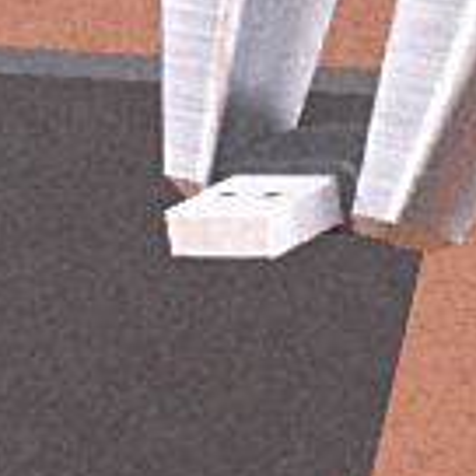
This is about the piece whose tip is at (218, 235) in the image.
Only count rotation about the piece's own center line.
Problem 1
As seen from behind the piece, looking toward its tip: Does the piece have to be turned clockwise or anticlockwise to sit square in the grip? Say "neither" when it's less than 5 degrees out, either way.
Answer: anticlockwise
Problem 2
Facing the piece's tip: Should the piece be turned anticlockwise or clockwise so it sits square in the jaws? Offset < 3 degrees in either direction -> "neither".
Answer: clockwise
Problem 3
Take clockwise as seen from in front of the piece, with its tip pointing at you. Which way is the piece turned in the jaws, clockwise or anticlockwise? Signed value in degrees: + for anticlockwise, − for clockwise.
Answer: 7.7
